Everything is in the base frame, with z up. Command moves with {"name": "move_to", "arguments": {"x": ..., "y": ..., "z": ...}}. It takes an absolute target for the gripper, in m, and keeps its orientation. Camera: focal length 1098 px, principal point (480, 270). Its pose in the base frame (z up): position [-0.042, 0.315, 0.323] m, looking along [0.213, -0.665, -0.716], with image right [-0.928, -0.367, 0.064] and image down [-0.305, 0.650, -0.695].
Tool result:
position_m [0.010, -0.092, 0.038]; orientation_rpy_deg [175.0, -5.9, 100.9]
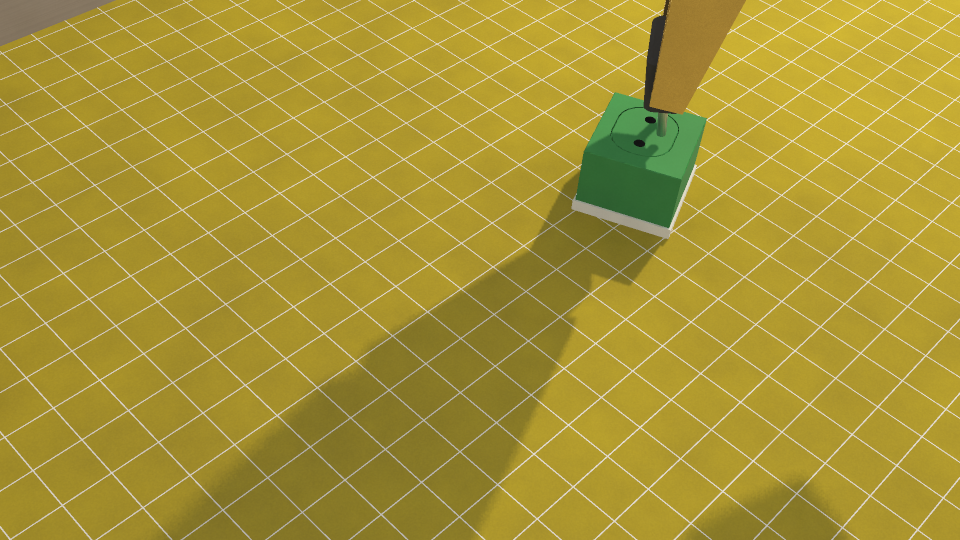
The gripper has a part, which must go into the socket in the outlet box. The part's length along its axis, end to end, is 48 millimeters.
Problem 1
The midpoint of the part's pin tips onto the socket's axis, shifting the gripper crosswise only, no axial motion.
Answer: {"name": "move_to", "arguments": {"x": 0.016, "y": -0.087, "z": 0.038}}
